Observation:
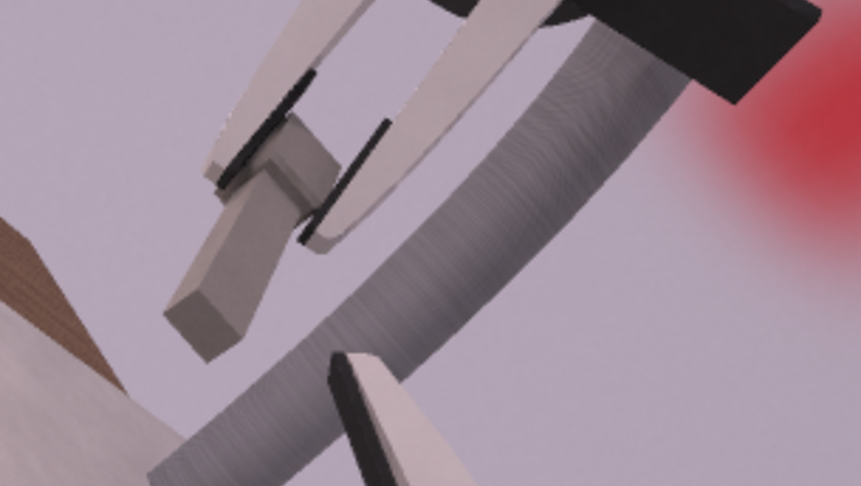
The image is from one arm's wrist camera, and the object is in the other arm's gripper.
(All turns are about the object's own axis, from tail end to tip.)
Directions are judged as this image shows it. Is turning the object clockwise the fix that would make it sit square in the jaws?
no
